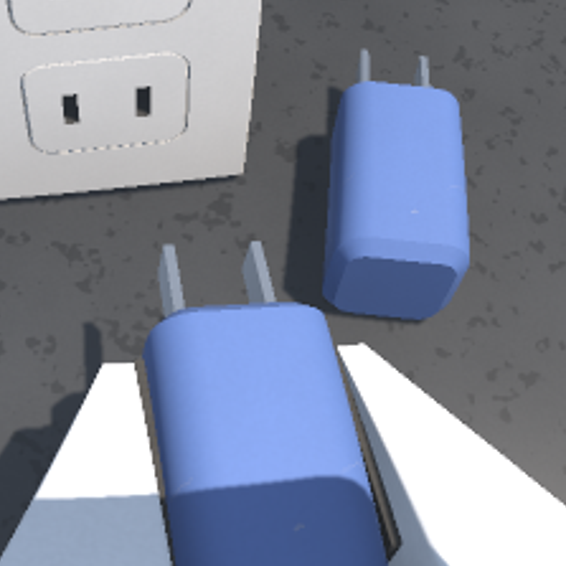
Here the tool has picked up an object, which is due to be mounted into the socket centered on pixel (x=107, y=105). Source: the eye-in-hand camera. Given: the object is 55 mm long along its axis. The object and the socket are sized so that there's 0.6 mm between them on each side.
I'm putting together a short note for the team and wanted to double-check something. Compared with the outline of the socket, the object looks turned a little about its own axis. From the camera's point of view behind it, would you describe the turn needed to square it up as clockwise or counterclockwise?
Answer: Counterclockwise
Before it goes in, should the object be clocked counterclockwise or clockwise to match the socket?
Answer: counterclockwise
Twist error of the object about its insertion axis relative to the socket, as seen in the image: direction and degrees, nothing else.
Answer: clockwise 7°
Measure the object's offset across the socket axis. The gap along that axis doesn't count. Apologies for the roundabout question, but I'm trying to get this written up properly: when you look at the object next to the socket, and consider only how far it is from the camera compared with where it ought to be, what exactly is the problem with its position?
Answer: It's too close to the camera
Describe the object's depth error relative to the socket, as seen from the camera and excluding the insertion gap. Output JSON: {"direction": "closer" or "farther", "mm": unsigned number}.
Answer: {"direction": "closer", "mm": 3}
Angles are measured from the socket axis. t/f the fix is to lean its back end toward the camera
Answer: false
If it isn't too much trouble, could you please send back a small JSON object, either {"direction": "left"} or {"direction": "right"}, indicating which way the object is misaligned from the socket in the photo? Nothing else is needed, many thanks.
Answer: {"direction": "right"}
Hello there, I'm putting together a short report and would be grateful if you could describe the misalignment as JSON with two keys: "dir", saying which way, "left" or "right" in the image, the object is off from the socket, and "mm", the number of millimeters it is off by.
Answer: {"dir": "right", "mm": 12}
